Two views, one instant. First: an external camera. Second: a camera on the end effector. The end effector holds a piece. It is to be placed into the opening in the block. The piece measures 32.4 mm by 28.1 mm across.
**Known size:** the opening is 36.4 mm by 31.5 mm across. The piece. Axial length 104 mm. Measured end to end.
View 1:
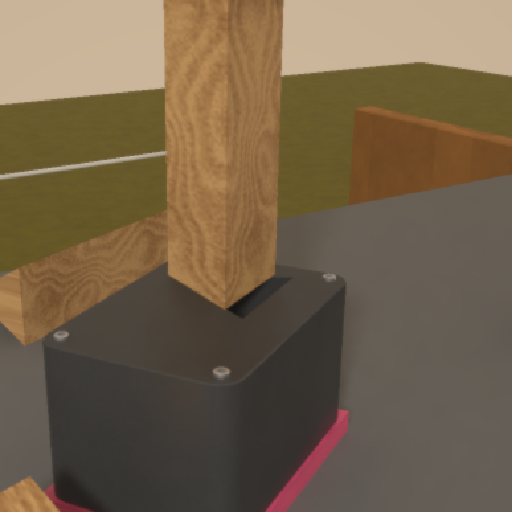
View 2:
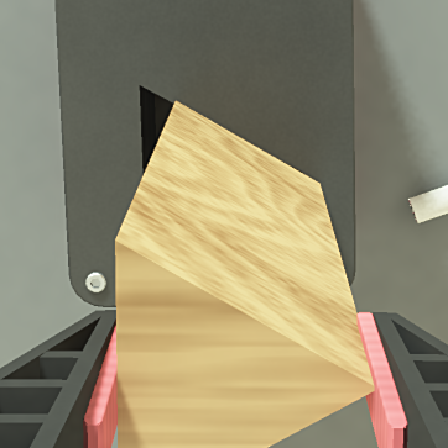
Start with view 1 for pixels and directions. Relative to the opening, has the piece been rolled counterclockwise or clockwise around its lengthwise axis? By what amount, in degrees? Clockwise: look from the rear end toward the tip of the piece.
Clockwise, 2°
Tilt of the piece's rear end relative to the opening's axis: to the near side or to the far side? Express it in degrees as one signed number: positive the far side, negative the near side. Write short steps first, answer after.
Tip at (222, 285)
50 mm back along its center line: (223, 114)
If it were straight, that would be at (223, 114)
The difference has a component of 0.0 px to the near side
At about 0.69 px/mm, that's 0.0 / 0.69 = 0.0 mm
Its rear end leans asin(0.0 / 50) = 0° that way
=> 0
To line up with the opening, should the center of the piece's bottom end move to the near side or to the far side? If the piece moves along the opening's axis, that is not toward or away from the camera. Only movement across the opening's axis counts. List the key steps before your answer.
View 1: tip at (222, 285), opening at (236, 290)
View 2: tip at (224, 182), opening at (196, 175)
Let g be the gap along the axis, d the offset away from view 1's camera, and s the offset to the right in view 1
s ≈ -4.1 mm
In view 1 it looks 1.5 mm out along the axis: 0.93 g + 0.36 d = 1.5
In view 2 it looks 0.2 mm out along the axis: 0.21 g + 0.76 d + 0.62 s = 0.2
Solving: g = 0.2 mm, d = 3.5 mm
=> Near side
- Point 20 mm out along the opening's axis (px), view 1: (237, 224)
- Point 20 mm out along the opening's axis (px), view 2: (191, 198)
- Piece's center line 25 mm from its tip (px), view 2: (221, 213)
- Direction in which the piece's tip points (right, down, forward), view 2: [0.01, -0.16, 0.99]
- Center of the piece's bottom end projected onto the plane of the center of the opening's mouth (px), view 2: (224, 182)
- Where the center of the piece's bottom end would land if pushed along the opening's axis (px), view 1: (222, 285)
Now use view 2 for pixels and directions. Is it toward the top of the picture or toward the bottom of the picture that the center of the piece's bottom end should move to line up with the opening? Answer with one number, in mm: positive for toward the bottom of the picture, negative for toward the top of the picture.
-1.4
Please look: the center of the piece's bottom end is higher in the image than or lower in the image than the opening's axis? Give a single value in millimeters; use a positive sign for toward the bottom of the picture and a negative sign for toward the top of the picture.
1.4
